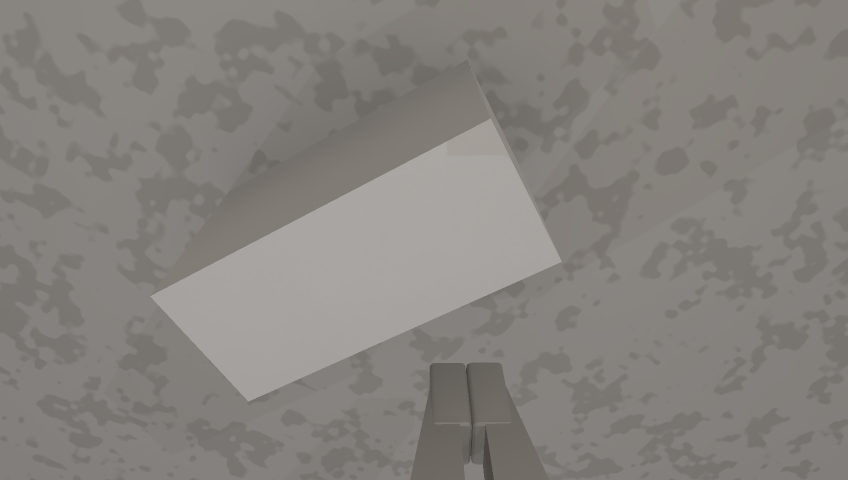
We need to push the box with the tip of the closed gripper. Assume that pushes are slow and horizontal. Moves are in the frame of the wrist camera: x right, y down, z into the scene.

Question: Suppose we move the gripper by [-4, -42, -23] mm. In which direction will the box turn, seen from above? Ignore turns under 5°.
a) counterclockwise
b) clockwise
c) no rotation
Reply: a

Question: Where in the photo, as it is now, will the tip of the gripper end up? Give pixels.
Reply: [453, 193]

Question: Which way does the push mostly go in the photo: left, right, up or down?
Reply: up

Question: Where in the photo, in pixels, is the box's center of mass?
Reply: [364, 220]
